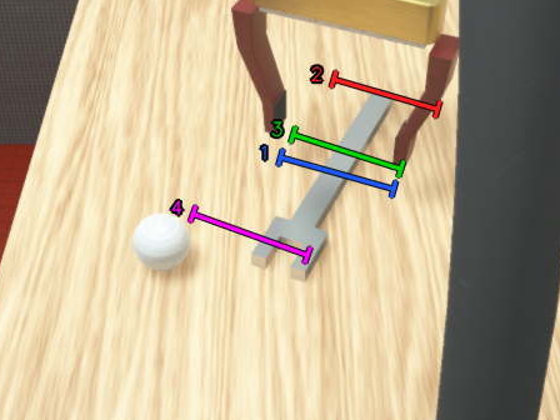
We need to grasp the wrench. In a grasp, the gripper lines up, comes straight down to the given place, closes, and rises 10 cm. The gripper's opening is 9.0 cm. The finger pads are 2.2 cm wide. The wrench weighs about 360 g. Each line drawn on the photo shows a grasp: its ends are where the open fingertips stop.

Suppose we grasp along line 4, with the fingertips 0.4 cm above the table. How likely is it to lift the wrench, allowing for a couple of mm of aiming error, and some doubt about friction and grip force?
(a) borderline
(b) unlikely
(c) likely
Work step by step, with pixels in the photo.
Open fingertips: (193, 214) and (307, 255)
Way in: a finger hits the wrench at (310, 246).
Answer: b
